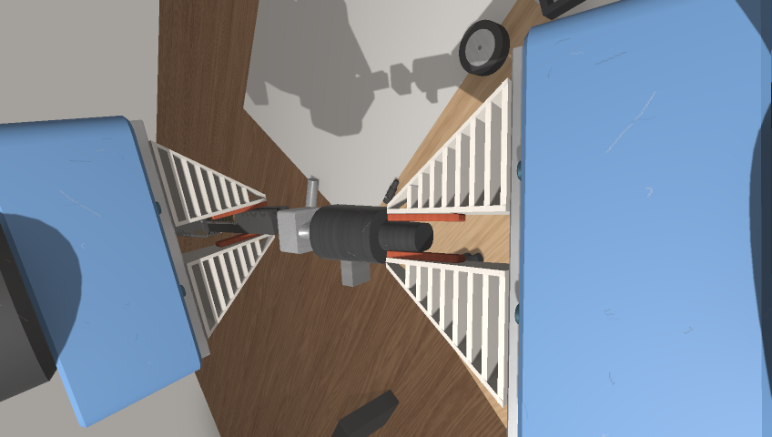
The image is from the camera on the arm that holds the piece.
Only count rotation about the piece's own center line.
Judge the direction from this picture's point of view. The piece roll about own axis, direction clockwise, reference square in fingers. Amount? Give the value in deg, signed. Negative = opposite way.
-9
